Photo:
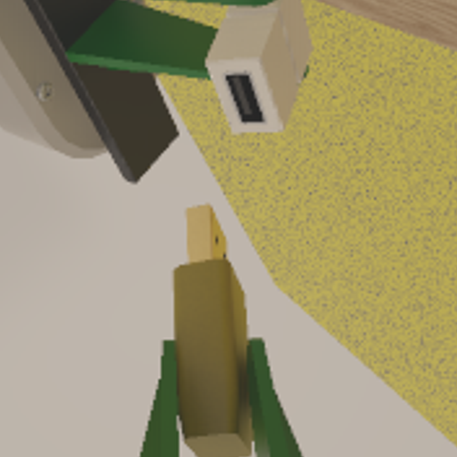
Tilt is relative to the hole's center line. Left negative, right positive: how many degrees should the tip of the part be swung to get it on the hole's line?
19°
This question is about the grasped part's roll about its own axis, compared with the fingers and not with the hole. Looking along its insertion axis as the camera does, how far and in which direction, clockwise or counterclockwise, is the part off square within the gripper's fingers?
It's 17° counterclockwise off square in the fingers.
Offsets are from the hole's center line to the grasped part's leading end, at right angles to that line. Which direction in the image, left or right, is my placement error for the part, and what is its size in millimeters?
Right, 1.6 mm
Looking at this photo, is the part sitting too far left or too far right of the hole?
It's sitting too far right.
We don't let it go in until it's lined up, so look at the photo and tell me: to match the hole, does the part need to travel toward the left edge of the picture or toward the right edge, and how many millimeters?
Toward the left edge, 1.6 mm
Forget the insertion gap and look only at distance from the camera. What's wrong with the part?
Too far from the camera.
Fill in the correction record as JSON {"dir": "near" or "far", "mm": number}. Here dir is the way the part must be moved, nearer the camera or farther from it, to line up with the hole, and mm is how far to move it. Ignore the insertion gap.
{"dir": "near", "mm": 1.6}
